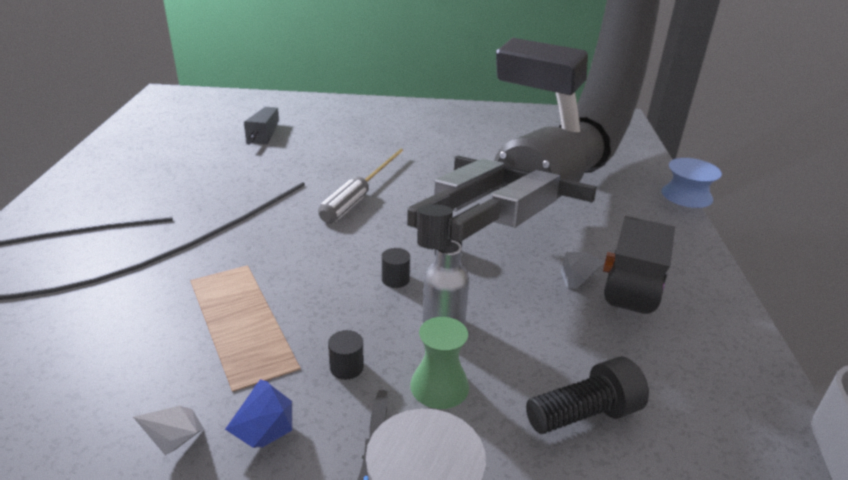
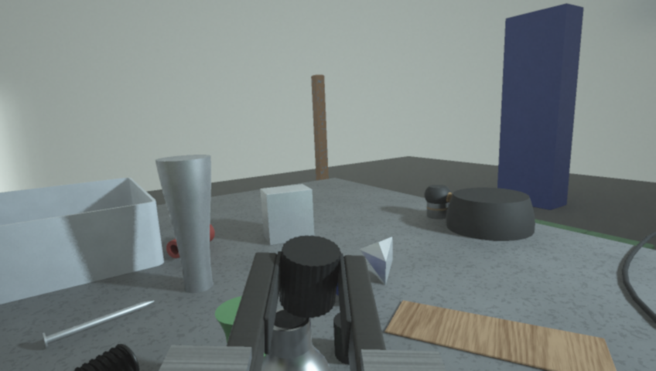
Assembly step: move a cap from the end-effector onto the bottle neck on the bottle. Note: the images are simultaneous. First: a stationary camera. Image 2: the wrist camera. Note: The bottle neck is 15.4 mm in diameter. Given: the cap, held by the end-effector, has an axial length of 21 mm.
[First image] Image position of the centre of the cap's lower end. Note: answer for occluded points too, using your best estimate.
[434, 243]
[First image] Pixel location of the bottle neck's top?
[449, 247]
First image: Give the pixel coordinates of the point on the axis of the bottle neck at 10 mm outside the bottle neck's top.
[450, 233]
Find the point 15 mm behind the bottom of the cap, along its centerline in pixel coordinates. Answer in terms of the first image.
[435, 219]
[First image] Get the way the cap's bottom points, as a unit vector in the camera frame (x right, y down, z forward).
[-0.02, 0.93, 0.37]
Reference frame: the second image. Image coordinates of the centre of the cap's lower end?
[307, 298]
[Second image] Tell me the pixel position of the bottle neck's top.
[288, 317]
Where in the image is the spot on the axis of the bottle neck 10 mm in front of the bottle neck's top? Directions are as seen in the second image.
[286, 291]
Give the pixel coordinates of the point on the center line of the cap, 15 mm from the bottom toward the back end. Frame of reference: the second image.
[310, 263]
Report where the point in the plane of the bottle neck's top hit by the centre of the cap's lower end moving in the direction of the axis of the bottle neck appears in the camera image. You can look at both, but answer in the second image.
[307, 307]
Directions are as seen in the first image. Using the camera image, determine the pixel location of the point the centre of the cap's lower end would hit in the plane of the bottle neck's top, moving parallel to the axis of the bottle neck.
[434, 248]
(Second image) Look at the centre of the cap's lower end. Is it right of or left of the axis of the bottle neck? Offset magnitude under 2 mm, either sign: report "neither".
Right
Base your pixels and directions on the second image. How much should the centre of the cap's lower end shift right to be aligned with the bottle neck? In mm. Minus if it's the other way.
-7
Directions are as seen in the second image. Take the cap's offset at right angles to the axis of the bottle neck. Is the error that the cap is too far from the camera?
Yes
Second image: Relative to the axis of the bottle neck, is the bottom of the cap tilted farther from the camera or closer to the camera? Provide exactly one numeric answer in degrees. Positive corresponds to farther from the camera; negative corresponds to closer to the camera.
10.4
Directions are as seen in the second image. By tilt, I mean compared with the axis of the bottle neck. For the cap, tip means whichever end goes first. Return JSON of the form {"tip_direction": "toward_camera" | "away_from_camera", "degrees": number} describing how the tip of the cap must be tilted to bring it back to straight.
{"tip_direction": "toward_camera", "degrees": 10.4}
